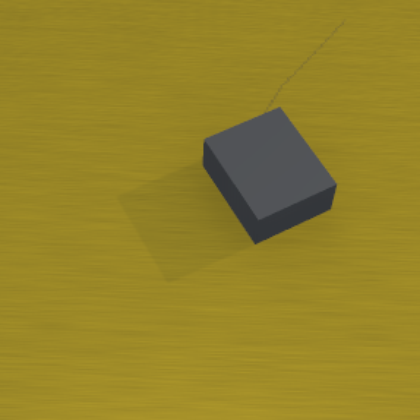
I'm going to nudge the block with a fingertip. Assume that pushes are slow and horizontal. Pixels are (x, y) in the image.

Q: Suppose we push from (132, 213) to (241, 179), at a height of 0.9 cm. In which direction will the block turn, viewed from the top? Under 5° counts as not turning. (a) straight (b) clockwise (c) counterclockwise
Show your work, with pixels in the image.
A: In the image, it goes mostly right.
The center of mass is at (267, 174). Projected to the push's height, it's at (268, 169).
The push's line passes through the center of mass.
Pushing right, through the center of mass, slides it with almost no turn.
Answer: a
